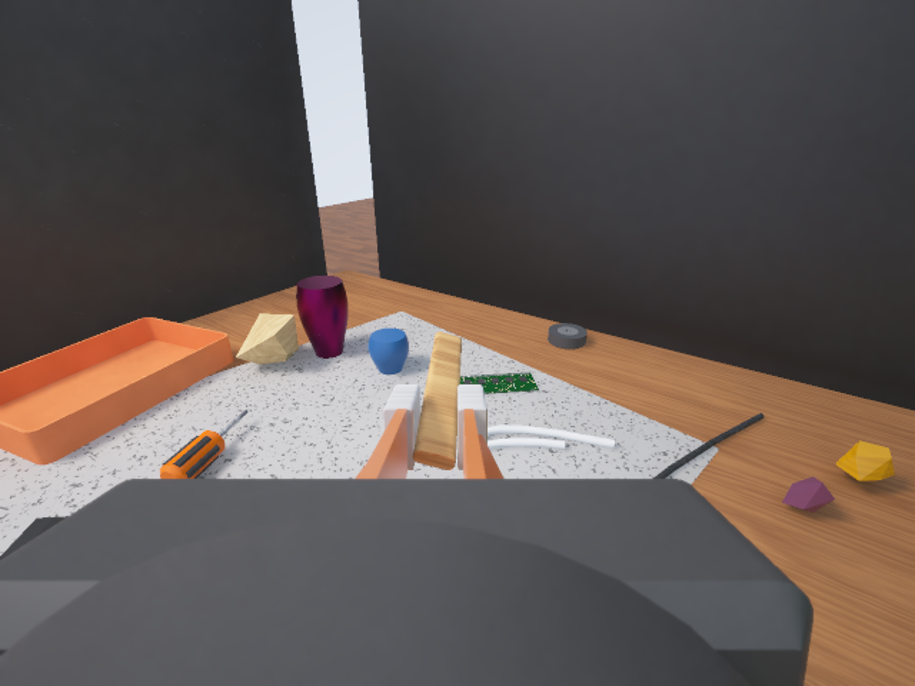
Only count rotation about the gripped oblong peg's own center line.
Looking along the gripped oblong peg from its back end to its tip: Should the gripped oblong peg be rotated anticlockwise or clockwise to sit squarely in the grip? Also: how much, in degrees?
17 deg anticlockwise
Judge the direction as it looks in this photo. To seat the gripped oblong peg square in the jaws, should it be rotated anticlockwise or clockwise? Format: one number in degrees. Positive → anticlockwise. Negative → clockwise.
17
